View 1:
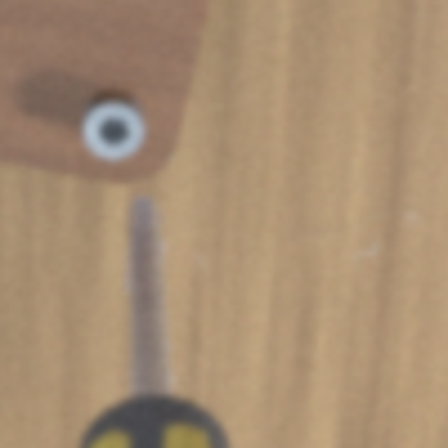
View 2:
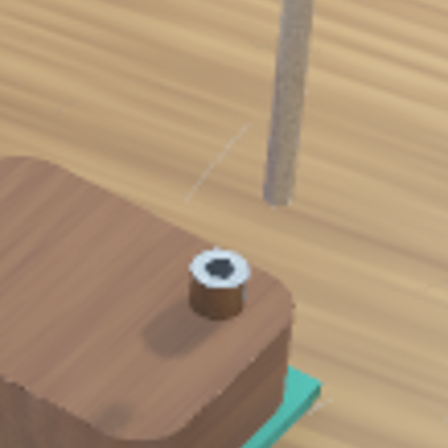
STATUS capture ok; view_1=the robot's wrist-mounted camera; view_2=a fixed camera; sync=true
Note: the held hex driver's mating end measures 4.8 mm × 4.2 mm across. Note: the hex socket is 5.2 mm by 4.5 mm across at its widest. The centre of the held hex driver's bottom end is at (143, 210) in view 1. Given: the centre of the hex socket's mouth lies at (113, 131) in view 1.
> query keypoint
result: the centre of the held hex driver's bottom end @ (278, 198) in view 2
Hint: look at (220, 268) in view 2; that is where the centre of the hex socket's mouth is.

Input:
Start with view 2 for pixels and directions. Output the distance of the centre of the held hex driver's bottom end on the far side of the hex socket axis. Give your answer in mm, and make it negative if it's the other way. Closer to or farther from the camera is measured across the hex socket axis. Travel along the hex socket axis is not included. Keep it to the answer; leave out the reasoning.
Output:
2.2
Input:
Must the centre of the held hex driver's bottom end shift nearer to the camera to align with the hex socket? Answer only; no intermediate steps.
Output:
Yes
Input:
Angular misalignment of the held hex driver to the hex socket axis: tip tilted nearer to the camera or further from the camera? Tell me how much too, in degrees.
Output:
1 deg nearer
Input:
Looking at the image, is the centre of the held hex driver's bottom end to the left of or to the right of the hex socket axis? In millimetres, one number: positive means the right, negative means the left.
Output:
7.7
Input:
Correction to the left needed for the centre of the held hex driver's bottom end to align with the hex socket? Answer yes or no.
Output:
Yes
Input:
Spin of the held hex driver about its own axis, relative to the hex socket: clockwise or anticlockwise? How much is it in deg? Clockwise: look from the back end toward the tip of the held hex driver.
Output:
Can't tell exactly from this view: somewhere between 13 deg clockwise and 21 deg anticlockwise. A closer look or another angle would help.
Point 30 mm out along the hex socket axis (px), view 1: (110, 219)
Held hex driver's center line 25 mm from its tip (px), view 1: (147, 291)
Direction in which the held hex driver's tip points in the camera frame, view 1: [-0.02, -0.28, 0.96]
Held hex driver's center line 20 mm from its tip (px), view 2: (288, 95)
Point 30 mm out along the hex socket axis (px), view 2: (235, 118)
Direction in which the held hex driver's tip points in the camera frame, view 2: [-0.06, 0.83, 0.56]
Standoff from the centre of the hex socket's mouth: 13.5 mm
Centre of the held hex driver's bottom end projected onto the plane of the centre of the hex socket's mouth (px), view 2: (270, 264)
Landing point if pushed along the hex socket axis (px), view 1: (143, 171)
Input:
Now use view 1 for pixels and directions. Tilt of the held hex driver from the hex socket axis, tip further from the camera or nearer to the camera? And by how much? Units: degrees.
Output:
1 deg further
